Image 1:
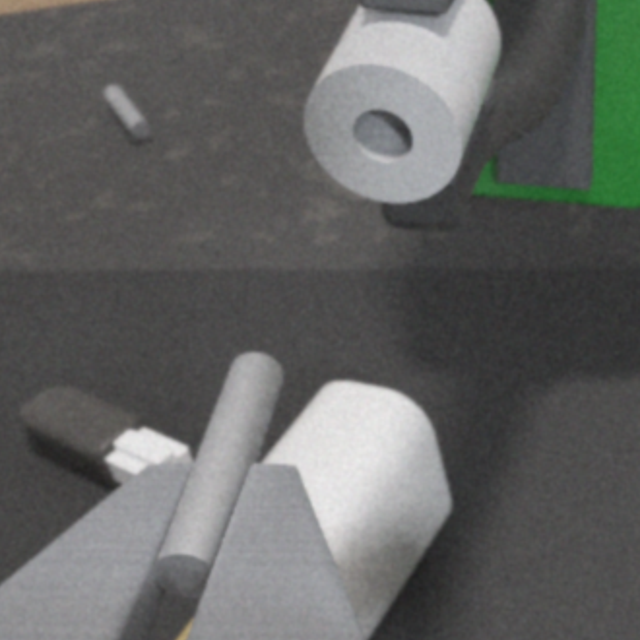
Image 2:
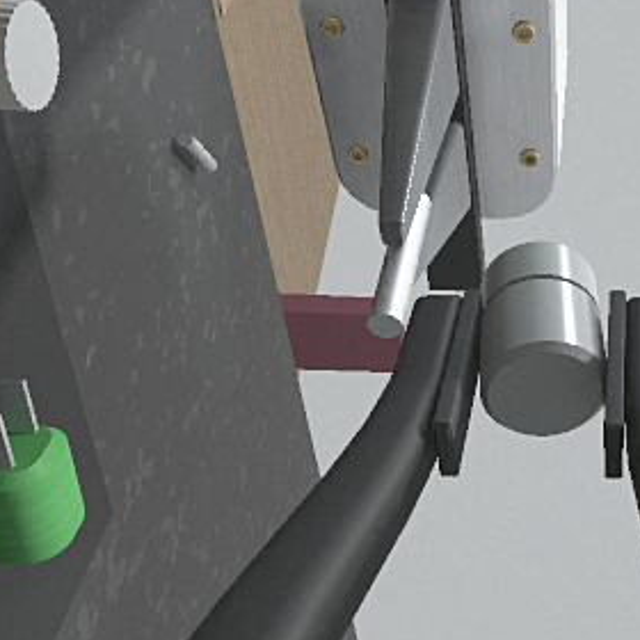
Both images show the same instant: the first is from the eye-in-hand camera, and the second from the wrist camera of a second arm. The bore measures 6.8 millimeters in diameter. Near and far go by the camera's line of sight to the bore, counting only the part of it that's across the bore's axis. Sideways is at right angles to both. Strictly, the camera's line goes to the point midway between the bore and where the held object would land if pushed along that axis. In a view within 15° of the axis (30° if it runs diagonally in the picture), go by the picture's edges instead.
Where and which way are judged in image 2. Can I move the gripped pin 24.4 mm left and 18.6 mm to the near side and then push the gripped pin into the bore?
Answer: Not yet. That move goes the wrong way. Swing the gripped pin's rear end 4.9° left and 7.9° to the far side, pivoting on its tip. Move the gripped pin 24.4 mm right and 18.6 mm to the near side. Then push it straight in.
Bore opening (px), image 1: (382, 136)
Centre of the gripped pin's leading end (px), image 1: (257, 373)
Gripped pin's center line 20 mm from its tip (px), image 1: (217, 485)
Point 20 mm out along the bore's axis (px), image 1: (332, 244)
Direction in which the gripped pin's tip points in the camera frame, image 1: [0.00, -0.61, 0.80]
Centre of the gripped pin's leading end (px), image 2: (384, 325)
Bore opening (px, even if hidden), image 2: (538, 288)
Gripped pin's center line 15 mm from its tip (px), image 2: (399, 266)
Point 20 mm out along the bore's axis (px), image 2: (534, 217)
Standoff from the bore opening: 11.8 mm
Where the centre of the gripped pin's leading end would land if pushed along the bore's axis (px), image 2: (378, 372)
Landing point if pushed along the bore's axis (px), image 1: (287, 310)

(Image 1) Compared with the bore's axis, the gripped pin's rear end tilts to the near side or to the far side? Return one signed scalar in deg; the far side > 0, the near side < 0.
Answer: -8.5

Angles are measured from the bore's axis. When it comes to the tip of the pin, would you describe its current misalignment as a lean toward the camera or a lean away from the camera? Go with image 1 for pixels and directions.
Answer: Away

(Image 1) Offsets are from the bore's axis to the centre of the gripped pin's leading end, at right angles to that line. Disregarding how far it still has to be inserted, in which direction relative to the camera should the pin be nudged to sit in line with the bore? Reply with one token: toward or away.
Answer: toward

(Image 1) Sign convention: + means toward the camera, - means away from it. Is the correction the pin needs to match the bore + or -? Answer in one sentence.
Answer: The correction is +.
